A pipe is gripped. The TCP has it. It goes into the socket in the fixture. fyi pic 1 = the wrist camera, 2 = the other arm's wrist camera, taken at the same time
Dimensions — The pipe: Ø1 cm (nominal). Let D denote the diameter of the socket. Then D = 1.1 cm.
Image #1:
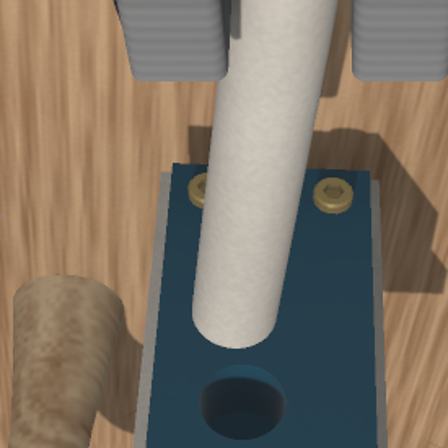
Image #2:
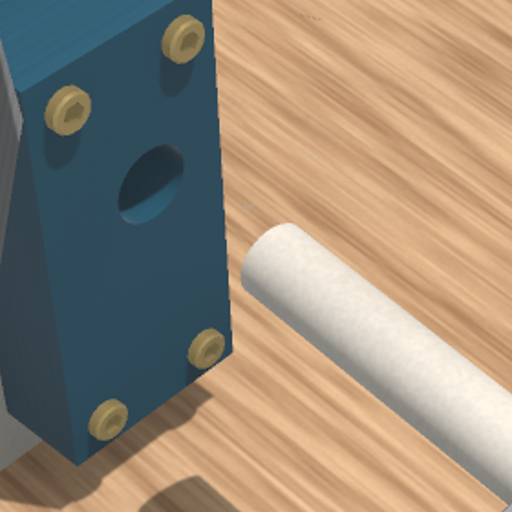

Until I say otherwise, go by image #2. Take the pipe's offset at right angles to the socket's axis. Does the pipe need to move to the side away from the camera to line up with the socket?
No
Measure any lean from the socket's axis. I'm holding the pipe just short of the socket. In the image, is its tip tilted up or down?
Up
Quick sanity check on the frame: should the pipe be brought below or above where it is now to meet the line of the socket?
Below
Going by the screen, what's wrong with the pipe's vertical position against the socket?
It's high
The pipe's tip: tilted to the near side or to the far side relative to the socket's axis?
Far side
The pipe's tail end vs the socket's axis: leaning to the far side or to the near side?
Near side
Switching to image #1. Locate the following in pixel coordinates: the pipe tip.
(234, 312)
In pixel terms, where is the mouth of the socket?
(242, 401)
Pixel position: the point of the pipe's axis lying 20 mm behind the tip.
(250, 206)
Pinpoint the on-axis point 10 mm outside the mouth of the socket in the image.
(243, 359)
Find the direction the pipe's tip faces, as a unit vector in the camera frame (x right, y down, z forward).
[-0.14, 0.66, 0.74]
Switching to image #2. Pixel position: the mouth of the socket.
(151, 184)
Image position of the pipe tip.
(272, 258)
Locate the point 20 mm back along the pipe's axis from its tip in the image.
(385, 349)
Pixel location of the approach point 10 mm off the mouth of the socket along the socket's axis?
(208, 223)
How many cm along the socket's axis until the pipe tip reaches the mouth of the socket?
1.97 cm
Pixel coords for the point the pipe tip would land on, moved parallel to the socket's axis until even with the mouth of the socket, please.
(159, 181)
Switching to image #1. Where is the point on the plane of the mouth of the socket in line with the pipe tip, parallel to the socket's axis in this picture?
(232, 398)
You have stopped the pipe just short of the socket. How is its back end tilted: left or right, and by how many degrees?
Right, 4°
